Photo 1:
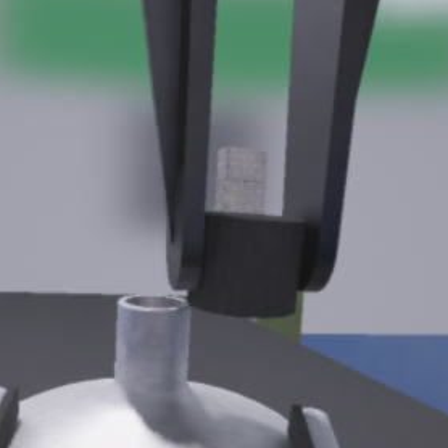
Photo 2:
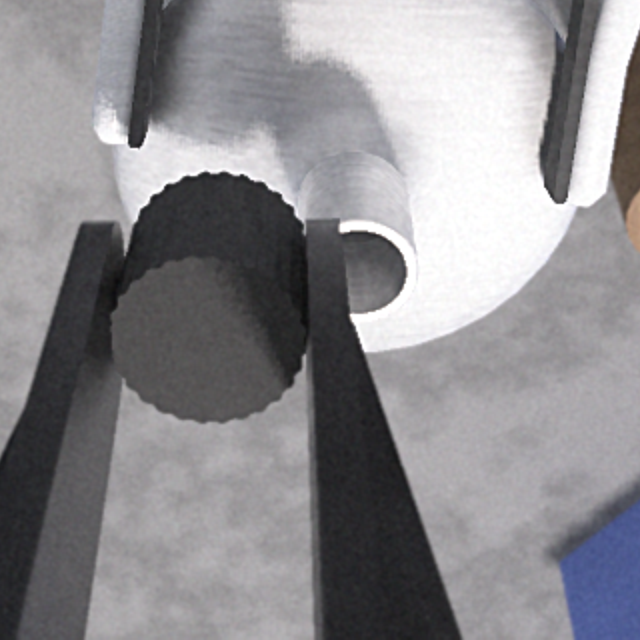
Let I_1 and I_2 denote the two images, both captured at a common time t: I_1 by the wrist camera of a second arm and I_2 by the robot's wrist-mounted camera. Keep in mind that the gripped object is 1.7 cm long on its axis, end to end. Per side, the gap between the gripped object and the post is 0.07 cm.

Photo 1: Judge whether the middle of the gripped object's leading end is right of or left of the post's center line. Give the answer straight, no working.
Right

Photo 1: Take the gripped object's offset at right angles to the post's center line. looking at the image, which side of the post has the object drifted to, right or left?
right

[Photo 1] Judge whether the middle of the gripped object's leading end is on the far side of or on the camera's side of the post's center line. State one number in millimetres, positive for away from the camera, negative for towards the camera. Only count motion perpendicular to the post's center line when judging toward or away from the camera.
-0.1

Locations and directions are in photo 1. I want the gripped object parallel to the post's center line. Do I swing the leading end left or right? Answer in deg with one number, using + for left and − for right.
-1
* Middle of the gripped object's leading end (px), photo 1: (240, 305)
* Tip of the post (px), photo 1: (154, 301)
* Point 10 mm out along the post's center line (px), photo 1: (157, 248)
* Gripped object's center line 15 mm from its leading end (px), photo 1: (248, 224)
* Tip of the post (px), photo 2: (358, 272)
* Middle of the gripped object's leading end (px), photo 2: (219, 249)
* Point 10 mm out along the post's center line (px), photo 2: (362, 327)
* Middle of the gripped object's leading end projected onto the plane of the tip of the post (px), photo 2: (219, 248)
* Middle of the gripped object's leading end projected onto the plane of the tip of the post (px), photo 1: (240, 307)
